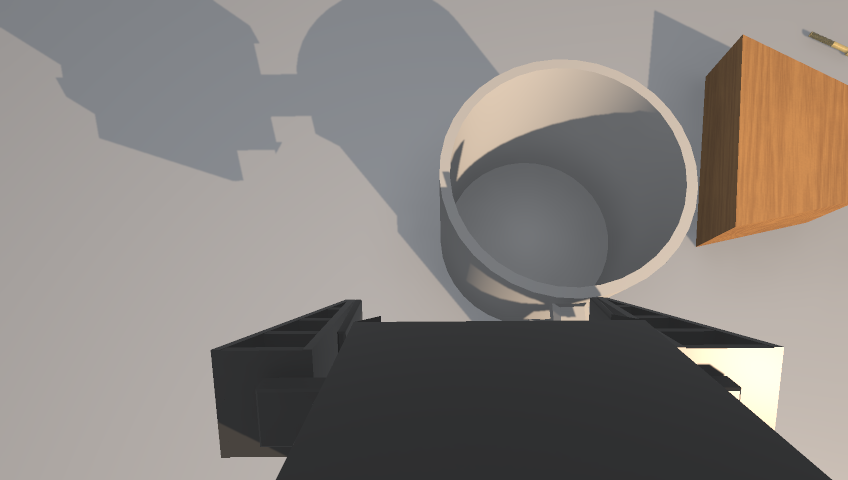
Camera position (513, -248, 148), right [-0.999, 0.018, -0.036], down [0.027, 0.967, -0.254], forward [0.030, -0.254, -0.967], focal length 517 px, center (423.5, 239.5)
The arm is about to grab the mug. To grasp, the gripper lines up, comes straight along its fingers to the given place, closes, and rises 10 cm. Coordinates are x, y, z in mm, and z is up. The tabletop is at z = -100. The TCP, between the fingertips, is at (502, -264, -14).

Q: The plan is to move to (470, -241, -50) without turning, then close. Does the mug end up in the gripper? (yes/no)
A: yes

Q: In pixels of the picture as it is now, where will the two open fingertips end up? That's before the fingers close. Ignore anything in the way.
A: (464, 392) and (657, 392)
